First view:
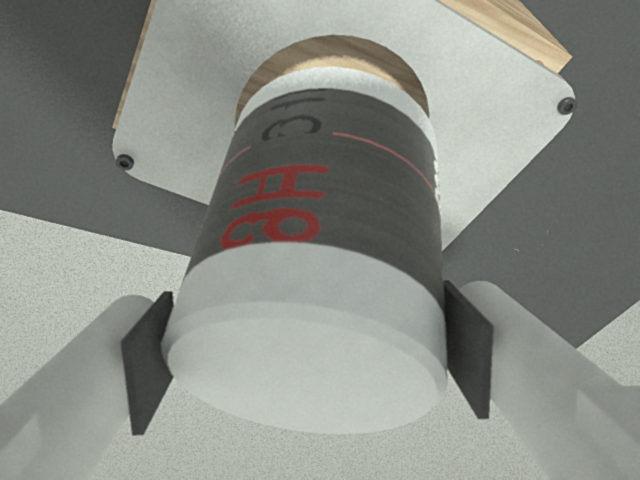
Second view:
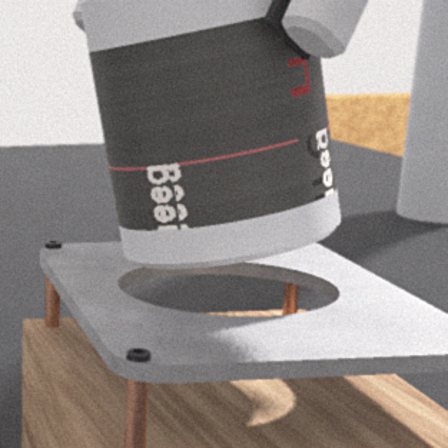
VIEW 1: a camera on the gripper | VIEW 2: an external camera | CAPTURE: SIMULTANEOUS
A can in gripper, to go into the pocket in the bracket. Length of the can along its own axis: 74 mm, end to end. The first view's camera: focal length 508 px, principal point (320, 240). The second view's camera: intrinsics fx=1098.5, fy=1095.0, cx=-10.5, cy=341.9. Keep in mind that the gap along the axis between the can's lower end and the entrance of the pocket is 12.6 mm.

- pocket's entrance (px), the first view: (332, 131)
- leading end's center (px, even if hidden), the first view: (335, 152)
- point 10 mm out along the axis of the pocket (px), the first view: (334, 149)
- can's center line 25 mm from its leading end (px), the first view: (326, 213)
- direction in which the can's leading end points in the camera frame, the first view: [0.12, -0.77, 0.62]
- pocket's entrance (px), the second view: (226, 285)
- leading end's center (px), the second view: (231, 242)
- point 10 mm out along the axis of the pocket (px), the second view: (229, 251)
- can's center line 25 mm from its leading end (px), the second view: (217, 155)
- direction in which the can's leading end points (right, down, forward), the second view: [0.20, 0.95, 0.24]
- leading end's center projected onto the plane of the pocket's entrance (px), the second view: (228, 285)
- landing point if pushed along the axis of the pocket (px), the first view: (332, 130)
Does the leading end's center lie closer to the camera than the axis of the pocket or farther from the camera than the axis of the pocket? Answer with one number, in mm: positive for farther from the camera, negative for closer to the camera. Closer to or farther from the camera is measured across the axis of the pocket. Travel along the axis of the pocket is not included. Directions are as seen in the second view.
0
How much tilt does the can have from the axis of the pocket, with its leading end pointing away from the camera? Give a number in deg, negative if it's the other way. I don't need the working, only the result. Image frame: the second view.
-1
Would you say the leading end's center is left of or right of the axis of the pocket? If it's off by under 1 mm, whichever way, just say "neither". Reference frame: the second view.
neither
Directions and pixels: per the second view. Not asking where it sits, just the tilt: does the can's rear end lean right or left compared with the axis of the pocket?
left
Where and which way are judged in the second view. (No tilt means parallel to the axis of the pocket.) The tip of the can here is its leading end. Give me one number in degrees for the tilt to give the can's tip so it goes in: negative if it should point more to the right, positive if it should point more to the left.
+12°
